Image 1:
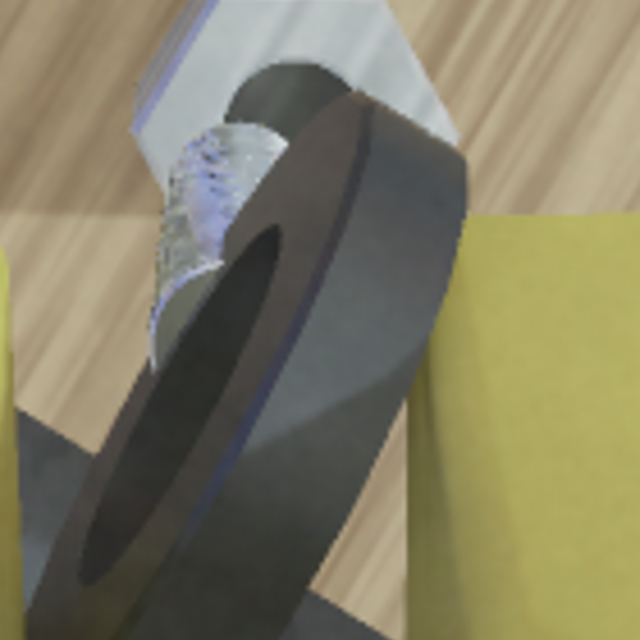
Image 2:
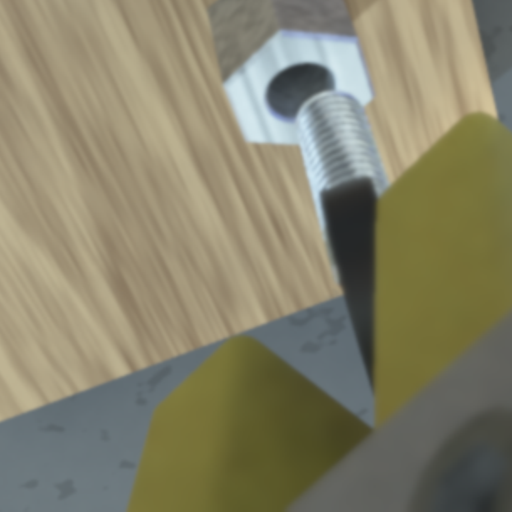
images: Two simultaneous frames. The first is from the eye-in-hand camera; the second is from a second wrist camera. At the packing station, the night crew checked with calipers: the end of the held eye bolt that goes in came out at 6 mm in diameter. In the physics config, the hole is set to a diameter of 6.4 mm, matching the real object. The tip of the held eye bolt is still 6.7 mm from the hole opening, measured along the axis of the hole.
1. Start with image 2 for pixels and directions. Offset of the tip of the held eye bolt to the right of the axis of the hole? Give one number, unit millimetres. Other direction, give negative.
1.7
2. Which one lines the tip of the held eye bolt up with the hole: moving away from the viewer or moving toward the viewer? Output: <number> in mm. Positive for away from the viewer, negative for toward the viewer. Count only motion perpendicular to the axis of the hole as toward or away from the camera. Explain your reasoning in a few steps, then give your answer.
Tip at (329, 117), hole at (302, 93)
Gap along the axis ≈ 6.7 mm
Pushed straight in, it lands at (314, 69)
Its miss has a component of 19.0 px toward the viewer
Scale that way ≈ 8.52 px/mm
Offset = 19.0 / 8.52 = 2.2 mm
Final answer: 2.2
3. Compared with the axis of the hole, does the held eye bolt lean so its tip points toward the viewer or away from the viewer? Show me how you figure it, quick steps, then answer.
Tip at (329, 117)
10 mm back along its center line: (352, 195)
If it were straight, that would be at (357, 202)
The difference has a component of 7.6 px toward the viewer
At about 9.15 px/mm, that's 7.6 / 9.15 = 0.8 mm
Its tail end leans asin(0.8 / 10) = 5° that way, so its tip points away from the viewer
Final answer: away
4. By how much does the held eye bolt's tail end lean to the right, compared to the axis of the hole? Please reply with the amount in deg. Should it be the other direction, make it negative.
-1
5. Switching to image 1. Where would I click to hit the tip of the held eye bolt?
(239, 191)
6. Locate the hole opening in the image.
(295, 135)
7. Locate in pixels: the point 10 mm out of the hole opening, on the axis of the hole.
(305, 183)
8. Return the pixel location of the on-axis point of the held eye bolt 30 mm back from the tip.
(228, 499)
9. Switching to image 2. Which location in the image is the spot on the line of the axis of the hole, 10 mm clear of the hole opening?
(325, 169)
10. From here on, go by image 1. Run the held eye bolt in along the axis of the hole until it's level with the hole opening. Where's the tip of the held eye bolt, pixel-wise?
(236, 158)
